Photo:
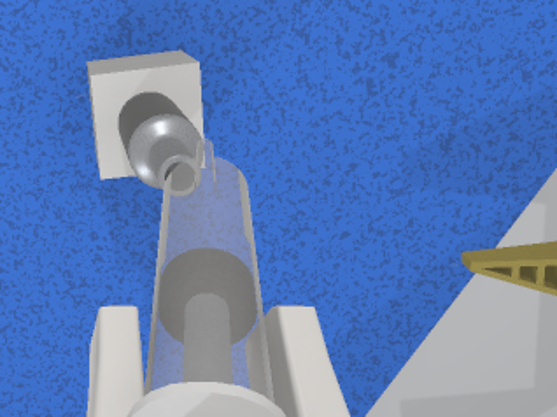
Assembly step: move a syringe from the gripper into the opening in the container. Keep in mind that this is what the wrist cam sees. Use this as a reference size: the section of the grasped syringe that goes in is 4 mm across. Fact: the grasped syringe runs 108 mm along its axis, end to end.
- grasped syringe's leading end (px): (204, 145)
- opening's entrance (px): (179, 176)
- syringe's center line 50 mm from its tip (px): (206, 276)
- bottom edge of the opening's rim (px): (179, 190)
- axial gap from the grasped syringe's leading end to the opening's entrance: 20 mm
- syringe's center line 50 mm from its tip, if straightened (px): (266, 220)
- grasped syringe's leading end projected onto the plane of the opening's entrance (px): (189, 127)

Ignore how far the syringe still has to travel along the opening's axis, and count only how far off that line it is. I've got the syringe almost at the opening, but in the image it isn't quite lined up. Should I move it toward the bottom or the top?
bottom

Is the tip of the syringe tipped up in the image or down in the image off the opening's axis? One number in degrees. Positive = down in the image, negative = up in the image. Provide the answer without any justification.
-10.9

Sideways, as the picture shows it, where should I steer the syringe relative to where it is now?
Further left

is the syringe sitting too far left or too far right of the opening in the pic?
too far right

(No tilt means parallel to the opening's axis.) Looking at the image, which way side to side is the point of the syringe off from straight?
Right
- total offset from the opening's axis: 12 mm
